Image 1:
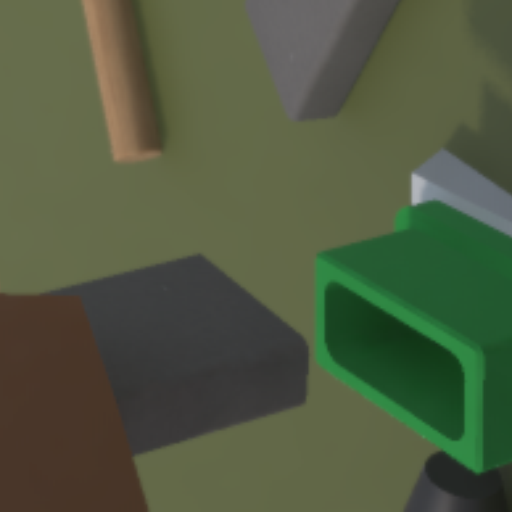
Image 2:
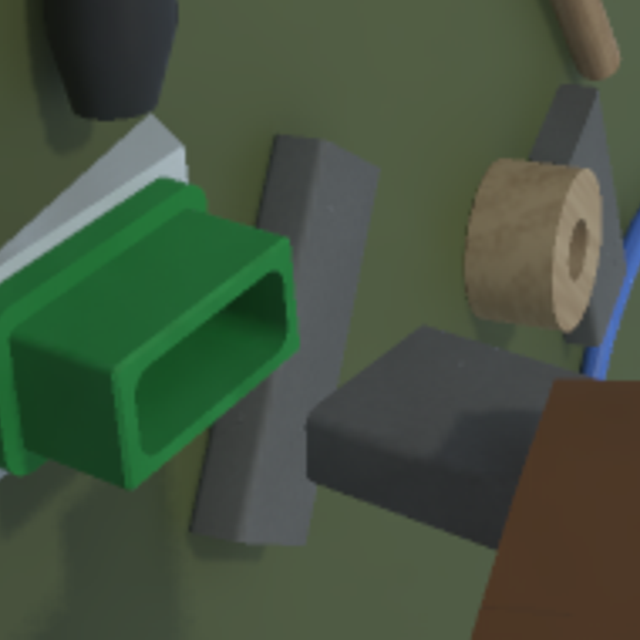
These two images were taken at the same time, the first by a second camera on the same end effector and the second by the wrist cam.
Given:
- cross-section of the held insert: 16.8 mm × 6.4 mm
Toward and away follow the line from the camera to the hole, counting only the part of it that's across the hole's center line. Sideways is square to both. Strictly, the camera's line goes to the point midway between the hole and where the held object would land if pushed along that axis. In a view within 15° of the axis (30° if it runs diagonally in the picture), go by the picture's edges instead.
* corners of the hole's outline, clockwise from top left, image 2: (132, 378), (281, 261), (289, 343), (143, 465)
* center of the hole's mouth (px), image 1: (391, 357)
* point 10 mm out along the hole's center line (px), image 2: (312, 393)
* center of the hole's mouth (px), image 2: (215, 359)
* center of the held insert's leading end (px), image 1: (248, 326)
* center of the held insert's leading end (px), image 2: (370, 400)
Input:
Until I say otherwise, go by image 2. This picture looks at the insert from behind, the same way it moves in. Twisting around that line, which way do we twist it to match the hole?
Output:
Counterclockwise.
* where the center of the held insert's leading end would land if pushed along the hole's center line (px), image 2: (259, 362)
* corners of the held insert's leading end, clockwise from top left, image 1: (195, 249), (310, 342), (305, 410), (192, 312)
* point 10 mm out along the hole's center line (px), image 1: (299, 384)
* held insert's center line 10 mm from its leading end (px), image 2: (472, 435)
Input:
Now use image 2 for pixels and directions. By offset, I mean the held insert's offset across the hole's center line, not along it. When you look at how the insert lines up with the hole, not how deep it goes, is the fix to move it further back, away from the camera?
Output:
No
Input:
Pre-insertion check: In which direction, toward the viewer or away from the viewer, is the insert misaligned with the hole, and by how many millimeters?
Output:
Away from the viewer, 6.1 mm
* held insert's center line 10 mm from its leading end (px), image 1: (152, 352)
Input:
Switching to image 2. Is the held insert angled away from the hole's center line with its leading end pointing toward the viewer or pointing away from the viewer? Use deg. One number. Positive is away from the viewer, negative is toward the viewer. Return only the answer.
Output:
0
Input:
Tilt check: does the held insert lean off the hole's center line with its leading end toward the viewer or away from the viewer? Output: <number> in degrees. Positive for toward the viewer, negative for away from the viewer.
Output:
0
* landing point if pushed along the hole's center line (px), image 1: (353, 297)
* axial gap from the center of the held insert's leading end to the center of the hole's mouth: 11.6 mm
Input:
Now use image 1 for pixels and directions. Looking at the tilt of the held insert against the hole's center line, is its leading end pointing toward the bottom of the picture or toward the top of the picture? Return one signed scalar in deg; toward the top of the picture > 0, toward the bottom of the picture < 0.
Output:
0
